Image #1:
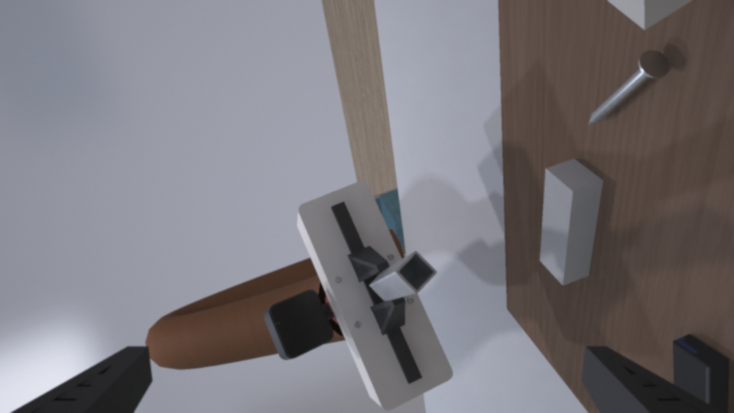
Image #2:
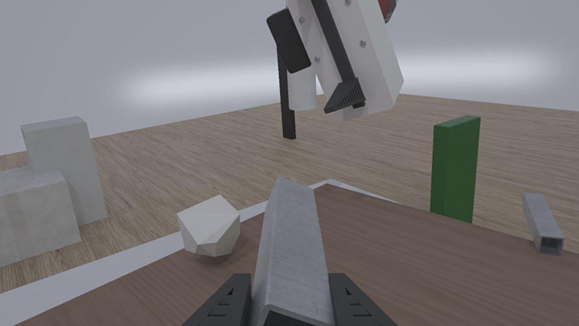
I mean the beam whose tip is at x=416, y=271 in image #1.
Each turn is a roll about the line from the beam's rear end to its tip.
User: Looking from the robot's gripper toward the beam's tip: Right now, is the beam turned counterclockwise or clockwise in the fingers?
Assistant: clockwise

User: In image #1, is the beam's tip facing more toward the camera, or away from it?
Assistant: toward
